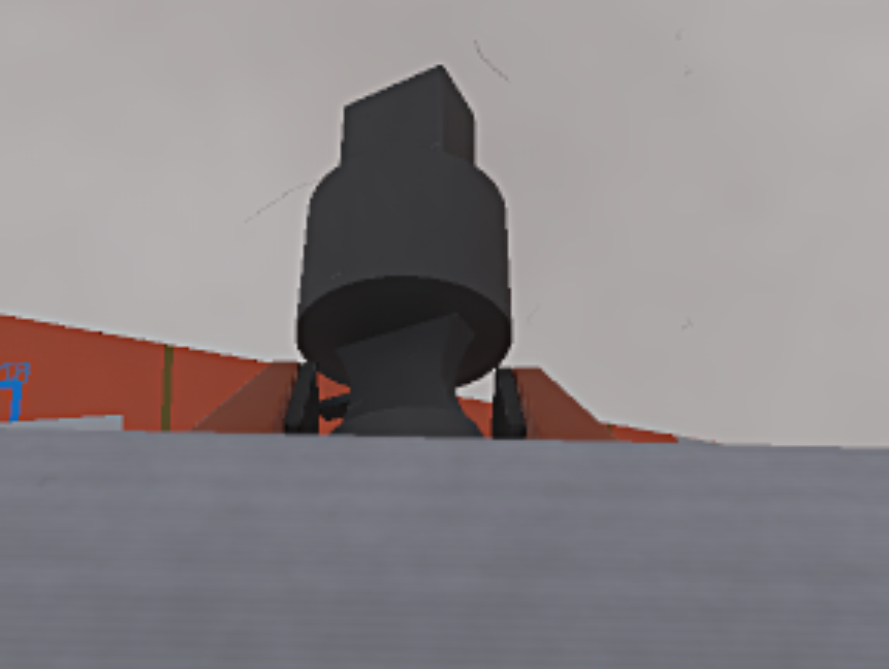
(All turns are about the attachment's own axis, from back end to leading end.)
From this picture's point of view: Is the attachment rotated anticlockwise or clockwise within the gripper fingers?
anticlockwise
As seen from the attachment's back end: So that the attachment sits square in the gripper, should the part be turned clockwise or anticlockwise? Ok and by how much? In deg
clockwise, 29.8°
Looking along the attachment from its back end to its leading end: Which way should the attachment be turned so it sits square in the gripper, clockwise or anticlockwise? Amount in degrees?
clockwise, 29.8°
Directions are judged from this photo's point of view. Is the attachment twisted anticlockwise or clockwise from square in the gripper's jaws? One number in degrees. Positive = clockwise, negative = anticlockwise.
-29.8
